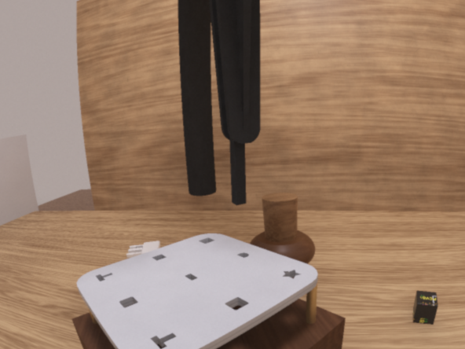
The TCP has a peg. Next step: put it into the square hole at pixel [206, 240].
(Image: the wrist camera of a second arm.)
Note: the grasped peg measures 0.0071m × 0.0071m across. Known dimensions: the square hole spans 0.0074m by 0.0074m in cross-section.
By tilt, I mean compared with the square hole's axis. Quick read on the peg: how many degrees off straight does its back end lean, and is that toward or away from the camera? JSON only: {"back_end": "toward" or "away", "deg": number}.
{"back_end": "toward", "deg": 5}

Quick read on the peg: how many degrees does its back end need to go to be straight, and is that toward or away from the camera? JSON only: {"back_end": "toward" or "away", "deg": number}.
{"back_end": "away", "deg": 5}

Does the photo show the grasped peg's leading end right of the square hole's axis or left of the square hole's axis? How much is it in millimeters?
22.1 mm right

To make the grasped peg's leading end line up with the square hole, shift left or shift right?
Left

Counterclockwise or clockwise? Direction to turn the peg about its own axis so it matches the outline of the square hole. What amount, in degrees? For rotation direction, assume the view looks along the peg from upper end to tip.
Can't tell exactly from this view: probably between 14° clockwise and 27° counterclockwise. A closer look or another angle would help.

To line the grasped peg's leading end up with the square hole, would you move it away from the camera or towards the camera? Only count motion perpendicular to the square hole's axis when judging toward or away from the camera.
Towards

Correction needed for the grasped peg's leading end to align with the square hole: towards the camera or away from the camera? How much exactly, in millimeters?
12.8 mm towards

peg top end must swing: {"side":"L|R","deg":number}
{"side":"L","deg":2}

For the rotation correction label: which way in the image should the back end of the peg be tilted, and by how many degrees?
Left, 2°

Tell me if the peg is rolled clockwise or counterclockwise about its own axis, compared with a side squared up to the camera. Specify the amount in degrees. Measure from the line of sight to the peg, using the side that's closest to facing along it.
Unclear from this view: somewhere between 2° clockwise and 40° counterclockwise. A closer look or another angle would help.

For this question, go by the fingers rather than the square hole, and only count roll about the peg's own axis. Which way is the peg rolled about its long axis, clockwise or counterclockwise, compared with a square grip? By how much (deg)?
Hard to tell from this view: probably between 24° clockwise and 17° counterclockwise. I'd look again from closer, or from another side.

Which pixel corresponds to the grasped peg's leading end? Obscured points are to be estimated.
[238, 202]

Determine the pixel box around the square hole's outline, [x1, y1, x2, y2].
[198, 237, 215, 243]

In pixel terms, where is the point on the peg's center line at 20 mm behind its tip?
[238, 171]

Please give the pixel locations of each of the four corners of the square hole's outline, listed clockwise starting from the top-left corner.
[198, 240], [208, 237], [215, 240], [205, 243]

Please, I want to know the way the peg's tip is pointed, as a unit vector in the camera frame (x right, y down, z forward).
[0.03, 0.93, 0.37]

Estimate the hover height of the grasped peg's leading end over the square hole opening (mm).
18.4

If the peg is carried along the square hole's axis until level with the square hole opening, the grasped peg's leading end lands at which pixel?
[241, 230]

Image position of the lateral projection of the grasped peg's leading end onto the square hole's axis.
[203, 211]

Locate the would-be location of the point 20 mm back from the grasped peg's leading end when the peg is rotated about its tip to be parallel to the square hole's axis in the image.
[236, 171]
